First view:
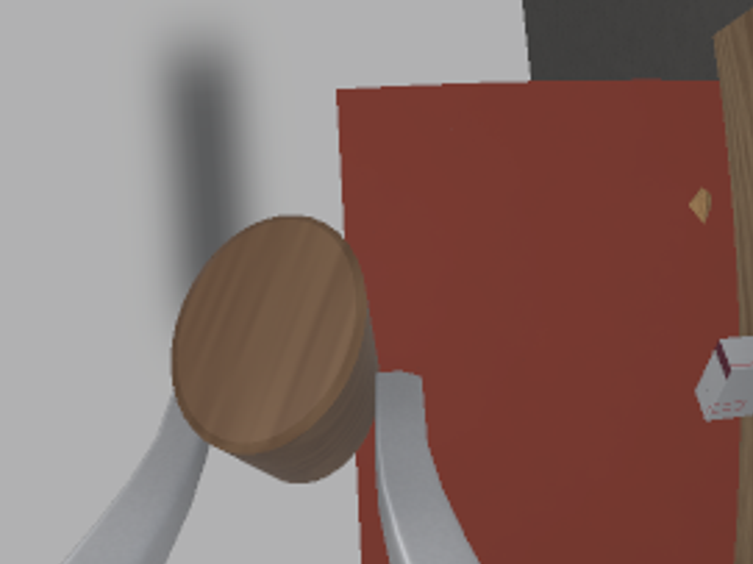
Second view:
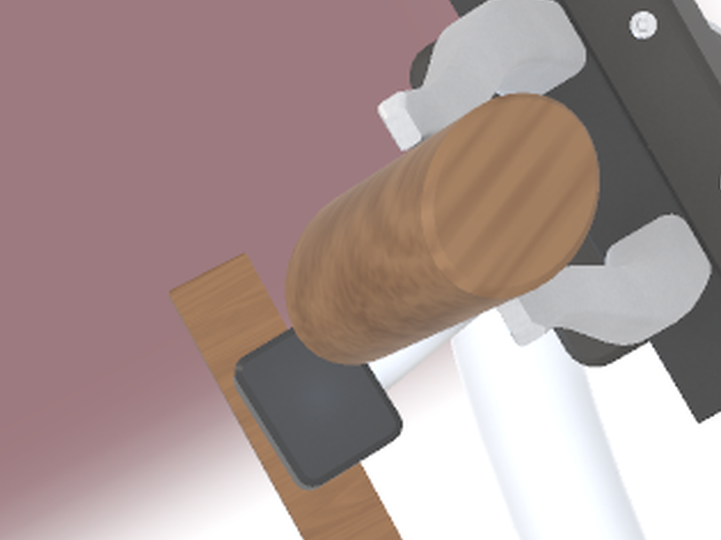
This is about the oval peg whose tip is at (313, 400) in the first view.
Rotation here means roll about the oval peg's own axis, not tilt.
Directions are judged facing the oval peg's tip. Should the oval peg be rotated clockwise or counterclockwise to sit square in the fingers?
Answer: clockwise
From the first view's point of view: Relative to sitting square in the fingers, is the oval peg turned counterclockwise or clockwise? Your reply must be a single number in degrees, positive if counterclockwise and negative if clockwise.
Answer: -19.1
